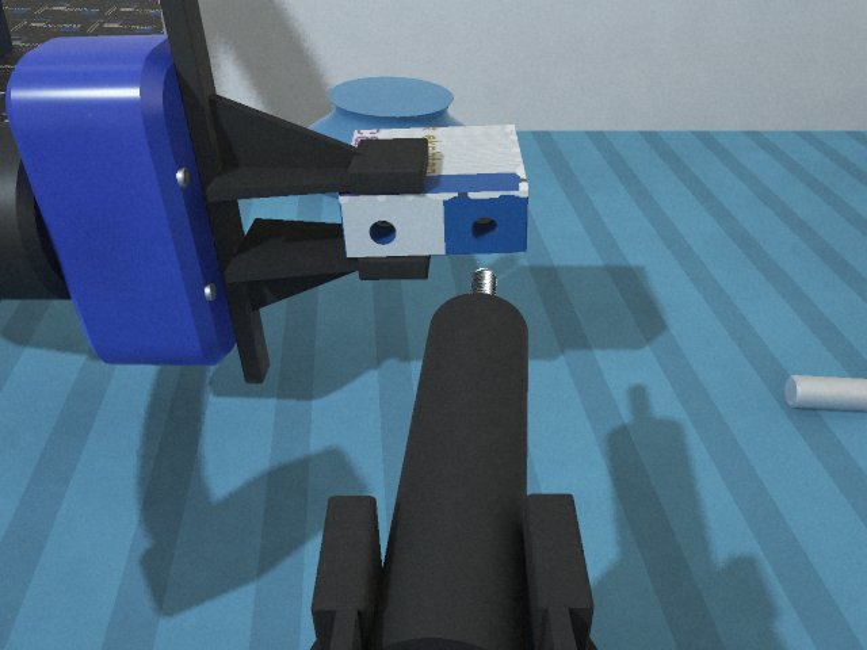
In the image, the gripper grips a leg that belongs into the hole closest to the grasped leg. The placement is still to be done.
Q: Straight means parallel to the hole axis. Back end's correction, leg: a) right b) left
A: a

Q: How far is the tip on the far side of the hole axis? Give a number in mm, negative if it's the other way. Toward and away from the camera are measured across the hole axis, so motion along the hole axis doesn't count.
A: -2.2

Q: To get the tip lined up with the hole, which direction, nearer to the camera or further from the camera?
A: Further

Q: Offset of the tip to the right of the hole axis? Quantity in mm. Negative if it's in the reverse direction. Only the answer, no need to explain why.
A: -1.3

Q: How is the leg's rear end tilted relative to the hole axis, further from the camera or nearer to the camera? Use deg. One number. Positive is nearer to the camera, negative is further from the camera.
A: 0.7

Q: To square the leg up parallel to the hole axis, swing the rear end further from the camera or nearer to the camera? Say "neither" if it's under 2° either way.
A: neither
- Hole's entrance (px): (484, 229)
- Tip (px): (484, 278)
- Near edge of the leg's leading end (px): (483, 267)
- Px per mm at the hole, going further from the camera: 3.4
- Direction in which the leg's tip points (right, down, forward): [0.10, -0.56, 0.82]
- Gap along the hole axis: 28.8 mm
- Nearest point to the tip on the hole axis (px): (490, 285)
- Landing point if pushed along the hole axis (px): (479, 222)
